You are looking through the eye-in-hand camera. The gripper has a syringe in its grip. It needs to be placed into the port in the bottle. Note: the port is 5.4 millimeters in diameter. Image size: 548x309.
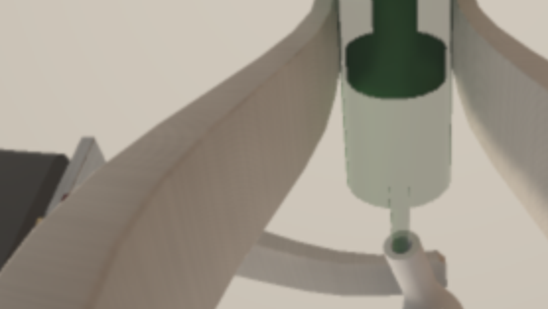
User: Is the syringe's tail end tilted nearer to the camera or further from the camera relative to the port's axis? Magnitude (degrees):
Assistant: 9° further

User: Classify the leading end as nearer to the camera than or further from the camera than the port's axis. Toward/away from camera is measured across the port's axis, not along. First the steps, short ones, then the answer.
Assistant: Leading end at (400, 247), port at (401, 244)
Gap along the axis ≈ 1.2 mm
Pushed straight in, it lands at (401, 250)
Its miss has a component of 5.3 px nearer to the camera
Scale that way ≈ 3.22 px/mm
Offset = 5.3 / 3.22 = 1.6 mm
=> Nearer

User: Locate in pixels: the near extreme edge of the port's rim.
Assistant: (404, 252)

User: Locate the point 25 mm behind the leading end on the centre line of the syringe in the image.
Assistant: (398, 164)
